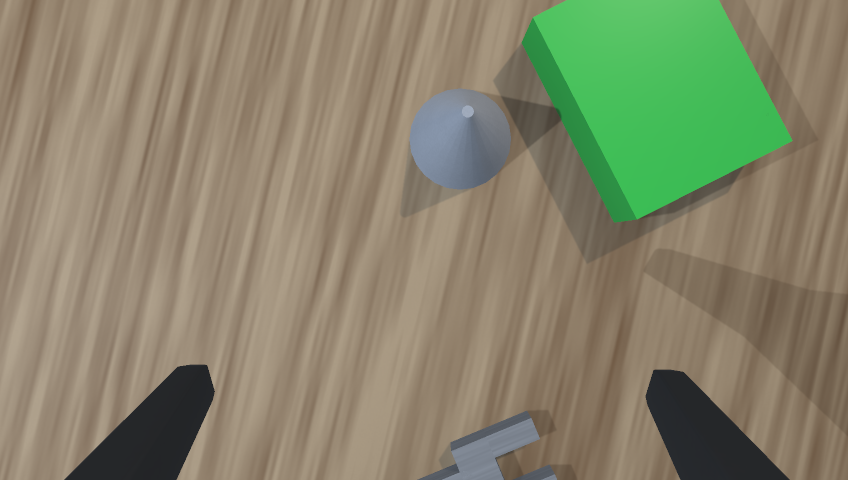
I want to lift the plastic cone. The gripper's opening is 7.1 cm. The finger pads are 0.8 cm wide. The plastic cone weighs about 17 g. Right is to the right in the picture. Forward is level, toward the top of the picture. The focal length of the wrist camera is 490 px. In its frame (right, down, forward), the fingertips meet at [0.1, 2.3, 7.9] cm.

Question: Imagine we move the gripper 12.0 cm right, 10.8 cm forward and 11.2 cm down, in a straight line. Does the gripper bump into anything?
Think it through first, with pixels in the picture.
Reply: Path of the gripper's tip: [429, 381] to [736, 27]
Height above the table: 11.7 cm to 0.5 cm
After 16.4 cm, a finger hits the box at [603, 63].
Answer: Yes

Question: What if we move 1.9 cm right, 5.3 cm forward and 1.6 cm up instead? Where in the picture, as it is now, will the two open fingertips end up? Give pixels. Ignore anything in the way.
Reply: [302, 9] and [844, 10]

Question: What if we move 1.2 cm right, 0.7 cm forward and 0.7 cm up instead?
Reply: [272, 341] and [751, 346]
